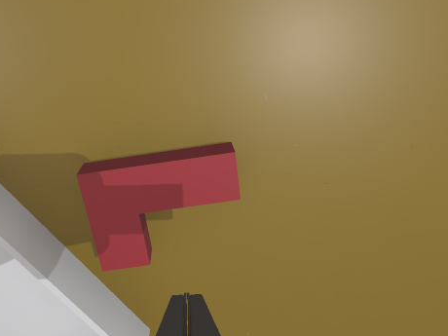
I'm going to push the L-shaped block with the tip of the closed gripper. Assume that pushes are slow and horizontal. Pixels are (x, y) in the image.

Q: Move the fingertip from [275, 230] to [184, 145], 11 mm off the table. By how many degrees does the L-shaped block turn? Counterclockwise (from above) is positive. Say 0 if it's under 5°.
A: 43
